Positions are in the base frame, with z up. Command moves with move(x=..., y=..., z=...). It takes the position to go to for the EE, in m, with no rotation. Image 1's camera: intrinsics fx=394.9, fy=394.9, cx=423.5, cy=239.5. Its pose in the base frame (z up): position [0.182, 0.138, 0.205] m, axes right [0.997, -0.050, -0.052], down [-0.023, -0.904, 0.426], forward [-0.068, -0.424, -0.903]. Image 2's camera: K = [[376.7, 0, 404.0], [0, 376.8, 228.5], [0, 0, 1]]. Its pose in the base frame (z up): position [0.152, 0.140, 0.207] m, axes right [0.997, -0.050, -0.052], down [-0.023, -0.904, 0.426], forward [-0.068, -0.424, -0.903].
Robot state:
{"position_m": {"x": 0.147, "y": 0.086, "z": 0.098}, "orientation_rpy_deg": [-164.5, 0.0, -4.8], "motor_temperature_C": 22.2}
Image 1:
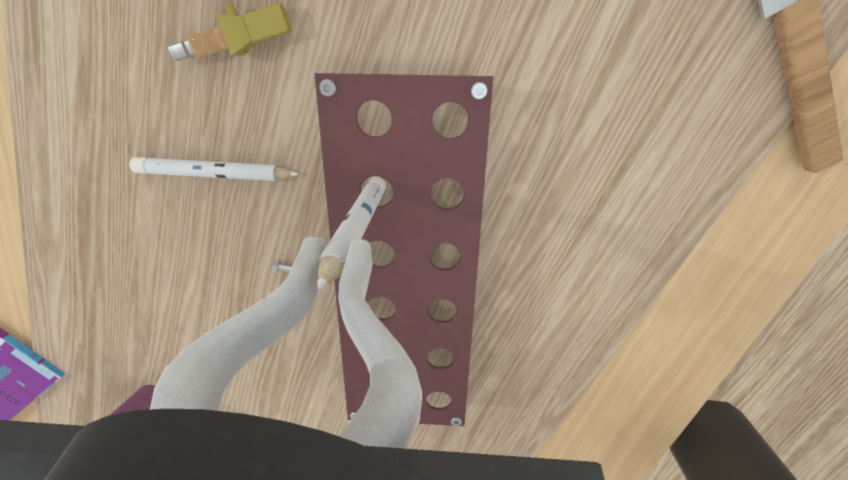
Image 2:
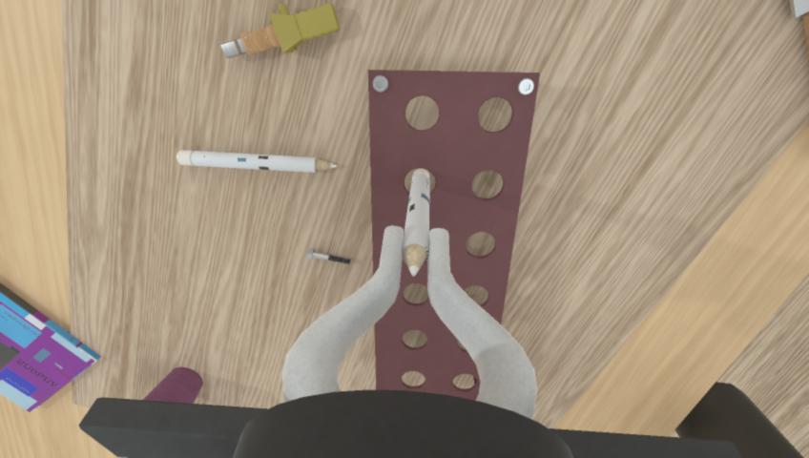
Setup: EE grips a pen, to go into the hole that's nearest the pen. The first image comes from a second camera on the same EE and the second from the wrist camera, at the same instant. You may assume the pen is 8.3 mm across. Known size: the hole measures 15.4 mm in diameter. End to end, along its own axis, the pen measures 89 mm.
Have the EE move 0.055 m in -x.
move(x=0.092, y=0.086, z=0.098)
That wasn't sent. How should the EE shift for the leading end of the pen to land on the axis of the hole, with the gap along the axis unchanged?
move(x=0.146, y=0.082, z=0.098)
